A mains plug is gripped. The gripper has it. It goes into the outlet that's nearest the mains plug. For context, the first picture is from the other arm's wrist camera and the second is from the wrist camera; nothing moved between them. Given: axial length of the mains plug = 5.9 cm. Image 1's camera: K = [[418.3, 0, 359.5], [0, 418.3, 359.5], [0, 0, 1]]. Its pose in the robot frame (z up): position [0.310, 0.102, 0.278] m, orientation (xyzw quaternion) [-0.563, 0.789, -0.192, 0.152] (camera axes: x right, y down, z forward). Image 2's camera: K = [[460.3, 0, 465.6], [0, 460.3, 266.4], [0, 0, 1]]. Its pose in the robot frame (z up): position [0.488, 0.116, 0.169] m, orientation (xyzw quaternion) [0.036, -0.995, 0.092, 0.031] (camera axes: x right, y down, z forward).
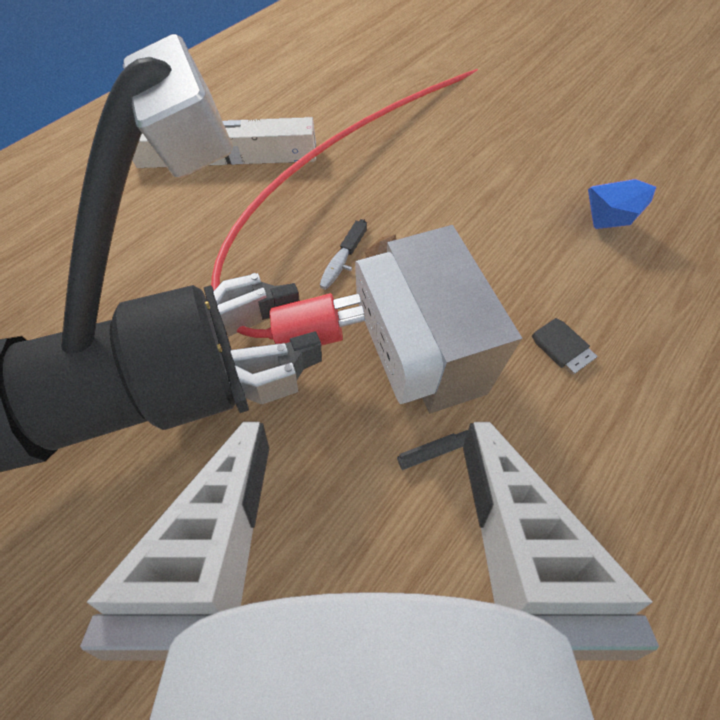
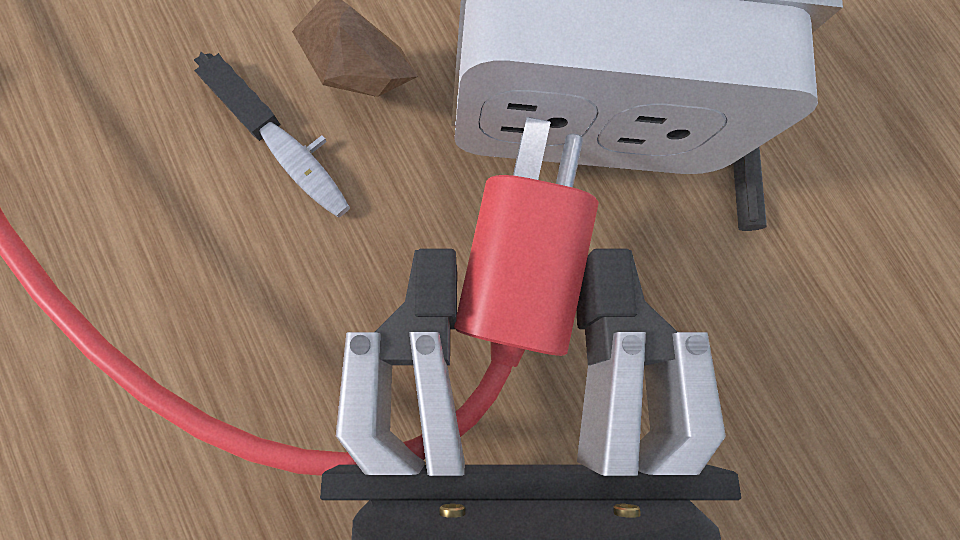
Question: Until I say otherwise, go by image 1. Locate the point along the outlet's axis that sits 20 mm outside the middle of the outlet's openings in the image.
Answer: (337, 313)
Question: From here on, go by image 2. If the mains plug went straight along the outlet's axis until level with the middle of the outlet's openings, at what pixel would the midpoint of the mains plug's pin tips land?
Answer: (554, 118)
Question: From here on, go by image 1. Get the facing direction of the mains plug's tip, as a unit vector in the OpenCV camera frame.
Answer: [0.97, -0.23, -0.06]
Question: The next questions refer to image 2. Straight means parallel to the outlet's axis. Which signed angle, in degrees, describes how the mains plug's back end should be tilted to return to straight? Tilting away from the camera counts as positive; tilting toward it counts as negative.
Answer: -6°
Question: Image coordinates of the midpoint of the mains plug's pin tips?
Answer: (553, 131)
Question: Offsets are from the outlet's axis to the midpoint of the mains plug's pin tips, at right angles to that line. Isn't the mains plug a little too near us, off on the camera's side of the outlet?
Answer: Yes
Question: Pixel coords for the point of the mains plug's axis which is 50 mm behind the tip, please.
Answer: (515, 309)
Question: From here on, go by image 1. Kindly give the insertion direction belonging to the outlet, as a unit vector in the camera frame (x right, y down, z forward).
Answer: [0.95, -0.29, 0.13]
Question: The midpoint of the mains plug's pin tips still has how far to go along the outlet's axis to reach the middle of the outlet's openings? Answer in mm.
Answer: 3.9 mm
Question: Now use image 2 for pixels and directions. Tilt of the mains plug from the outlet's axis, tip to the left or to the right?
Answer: Right
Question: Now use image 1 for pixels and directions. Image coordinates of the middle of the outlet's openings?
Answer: (366, 305)
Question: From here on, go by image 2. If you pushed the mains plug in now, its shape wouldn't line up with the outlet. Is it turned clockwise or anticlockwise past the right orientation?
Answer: It's turned anticlockwise past it.
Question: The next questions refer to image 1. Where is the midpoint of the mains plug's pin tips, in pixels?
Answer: (363, 310)
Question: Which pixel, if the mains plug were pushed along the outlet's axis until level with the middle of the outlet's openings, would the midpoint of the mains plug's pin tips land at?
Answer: (368, 308)
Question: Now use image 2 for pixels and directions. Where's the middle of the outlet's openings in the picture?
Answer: (536, 120)
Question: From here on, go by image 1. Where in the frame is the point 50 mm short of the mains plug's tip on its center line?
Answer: (289, 328)
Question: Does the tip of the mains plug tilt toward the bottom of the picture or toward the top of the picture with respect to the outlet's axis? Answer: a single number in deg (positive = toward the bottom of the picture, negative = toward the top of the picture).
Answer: 2
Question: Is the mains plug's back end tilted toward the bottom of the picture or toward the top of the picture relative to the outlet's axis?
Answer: Up
